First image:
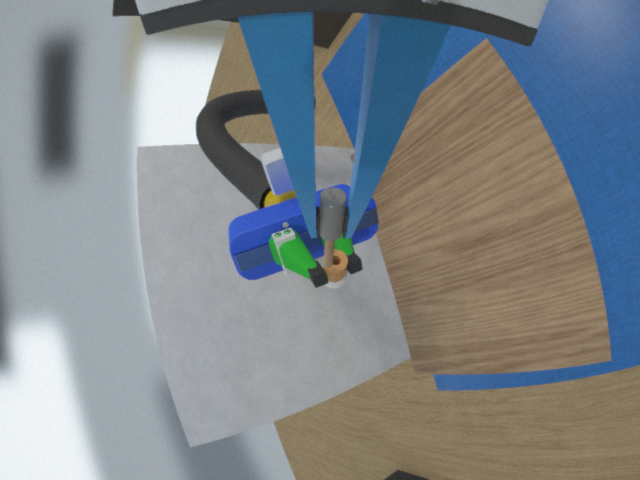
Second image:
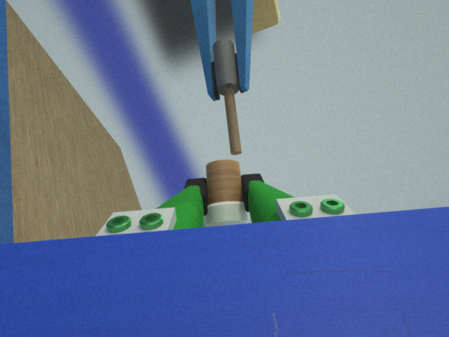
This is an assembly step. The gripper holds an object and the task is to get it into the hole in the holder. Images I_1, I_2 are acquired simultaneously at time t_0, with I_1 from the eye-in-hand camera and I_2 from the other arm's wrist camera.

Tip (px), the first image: (328, 264)
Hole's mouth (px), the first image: (335, 260)
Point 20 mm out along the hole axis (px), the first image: (337, 245)
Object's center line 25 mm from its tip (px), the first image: (329, 242)
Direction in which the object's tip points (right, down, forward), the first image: [-0.01, 0.56, 0.83]
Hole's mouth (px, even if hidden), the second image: (222, 165)
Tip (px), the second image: (236, 153)
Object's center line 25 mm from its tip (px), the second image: (230, 107)
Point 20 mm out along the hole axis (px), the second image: (219, 127)
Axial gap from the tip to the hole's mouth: 7.0 mm
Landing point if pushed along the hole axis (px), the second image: (237, 166)
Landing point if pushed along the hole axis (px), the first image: (327, 268)
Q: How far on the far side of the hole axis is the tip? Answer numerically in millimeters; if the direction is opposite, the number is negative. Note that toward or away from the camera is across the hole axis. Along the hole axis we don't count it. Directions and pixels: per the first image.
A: -6.6
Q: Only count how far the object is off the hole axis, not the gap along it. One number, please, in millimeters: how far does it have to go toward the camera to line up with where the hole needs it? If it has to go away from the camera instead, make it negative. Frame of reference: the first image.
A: -6.6 mm
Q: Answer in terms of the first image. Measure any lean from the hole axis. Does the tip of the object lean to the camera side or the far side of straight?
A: It leans to the camera side, by 3°.
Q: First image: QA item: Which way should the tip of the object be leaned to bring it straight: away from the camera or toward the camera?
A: The tip should be leaned 3° away from the camera.
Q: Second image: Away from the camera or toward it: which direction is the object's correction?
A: Toward the camera.
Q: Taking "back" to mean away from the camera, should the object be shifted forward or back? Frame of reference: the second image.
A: forward
